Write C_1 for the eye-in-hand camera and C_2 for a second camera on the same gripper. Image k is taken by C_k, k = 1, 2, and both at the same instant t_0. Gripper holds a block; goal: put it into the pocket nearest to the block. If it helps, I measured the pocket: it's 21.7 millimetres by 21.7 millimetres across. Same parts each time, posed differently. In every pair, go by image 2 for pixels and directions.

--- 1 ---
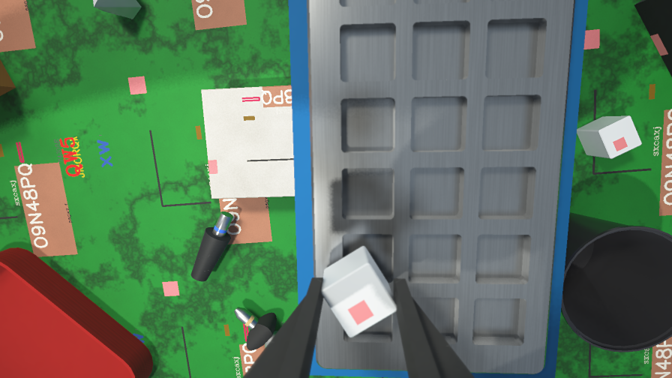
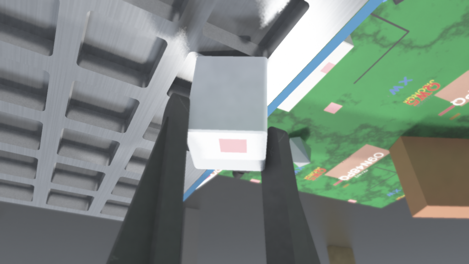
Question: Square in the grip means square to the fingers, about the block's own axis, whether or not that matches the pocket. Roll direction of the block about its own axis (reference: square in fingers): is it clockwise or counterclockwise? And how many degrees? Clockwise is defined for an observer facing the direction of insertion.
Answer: counterclockwise, 32°
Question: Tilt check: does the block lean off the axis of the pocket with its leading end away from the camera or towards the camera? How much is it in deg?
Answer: towards, 3°
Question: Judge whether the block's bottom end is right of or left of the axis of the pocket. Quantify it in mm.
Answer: right, 7.9 mm
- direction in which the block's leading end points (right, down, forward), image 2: [0.06, -0.83, 0.55]

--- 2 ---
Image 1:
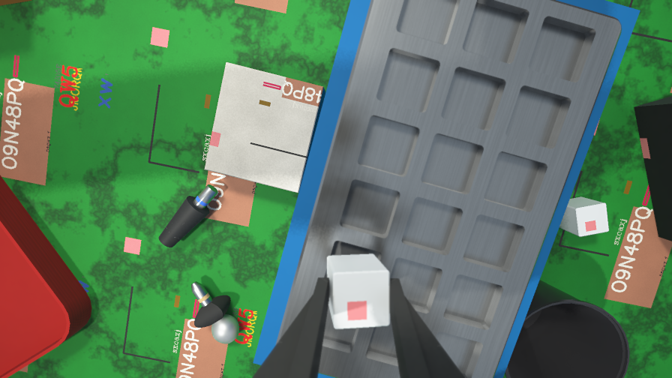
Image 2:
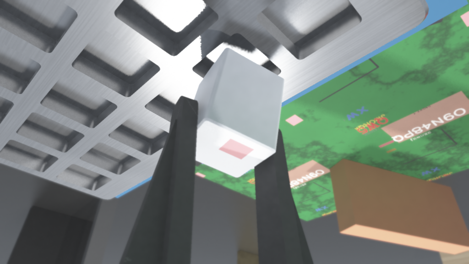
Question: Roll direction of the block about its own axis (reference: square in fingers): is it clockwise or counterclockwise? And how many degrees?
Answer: 0°
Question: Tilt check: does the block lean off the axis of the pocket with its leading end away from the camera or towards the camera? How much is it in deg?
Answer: towards, 1°
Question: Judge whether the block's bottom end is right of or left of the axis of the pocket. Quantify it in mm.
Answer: right, 1.3 mm
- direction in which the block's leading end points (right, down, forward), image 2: [0.18, -0.80, 0.57]

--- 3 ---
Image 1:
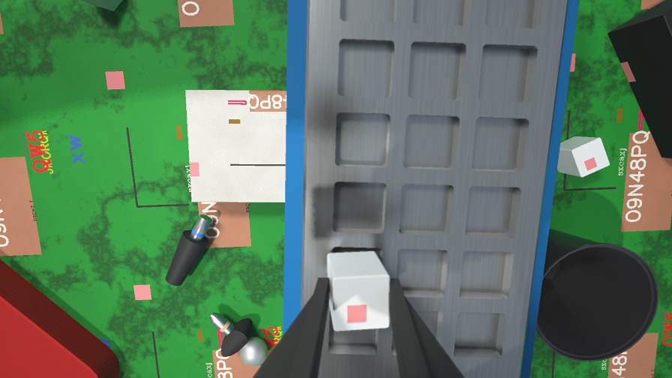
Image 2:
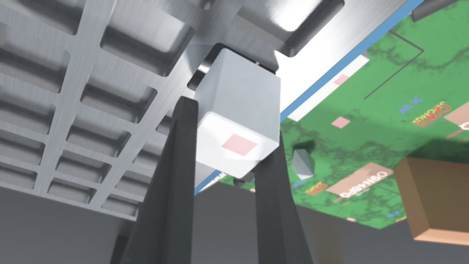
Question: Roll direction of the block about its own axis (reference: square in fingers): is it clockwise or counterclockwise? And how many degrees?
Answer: 0°
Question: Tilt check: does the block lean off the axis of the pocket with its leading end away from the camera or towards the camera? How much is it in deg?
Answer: away, 2°
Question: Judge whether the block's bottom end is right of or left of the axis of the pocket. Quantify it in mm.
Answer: right, 2.3 mm
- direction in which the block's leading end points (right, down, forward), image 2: [0.12, -0.75, 0.65]
